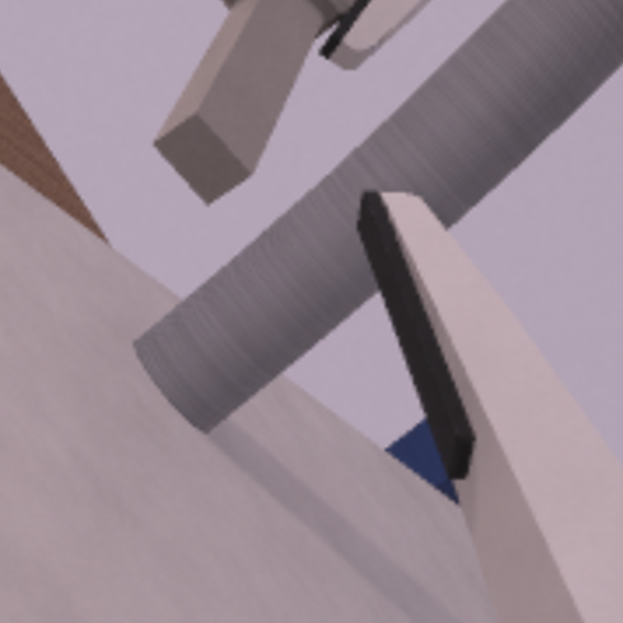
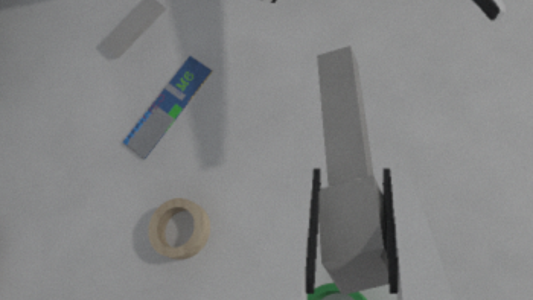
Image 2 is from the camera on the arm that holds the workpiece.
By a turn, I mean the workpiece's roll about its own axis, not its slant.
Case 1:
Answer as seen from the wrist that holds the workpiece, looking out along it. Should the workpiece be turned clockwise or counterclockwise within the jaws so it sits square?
Clockwise

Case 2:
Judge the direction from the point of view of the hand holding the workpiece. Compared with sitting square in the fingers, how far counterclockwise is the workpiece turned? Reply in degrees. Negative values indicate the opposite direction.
17.4

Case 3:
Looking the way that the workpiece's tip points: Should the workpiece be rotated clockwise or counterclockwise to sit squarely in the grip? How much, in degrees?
17.4° clockwise
